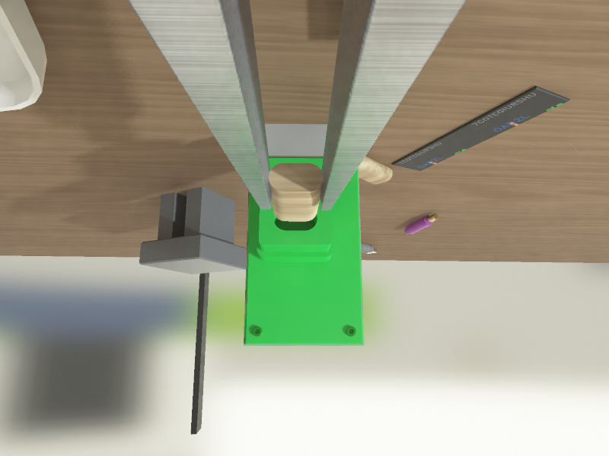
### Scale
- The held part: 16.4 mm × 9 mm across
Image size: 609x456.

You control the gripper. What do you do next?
It's lined up and straight, so slide it straight in.
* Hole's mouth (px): (295, 218)
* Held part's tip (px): (295, 209)
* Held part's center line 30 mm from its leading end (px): (296, 181)
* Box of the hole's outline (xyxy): [274, 206, 317, 230]
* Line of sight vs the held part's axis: 17°
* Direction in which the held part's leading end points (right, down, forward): [-0.03, 0.25, 0.97]
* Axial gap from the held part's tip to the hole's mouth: 12.0 mm
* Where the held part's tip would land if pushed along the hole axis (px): (295, 218)
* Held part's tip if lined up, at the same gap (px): (295, 209)
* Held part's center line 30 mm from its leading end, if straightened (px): (295, 181)
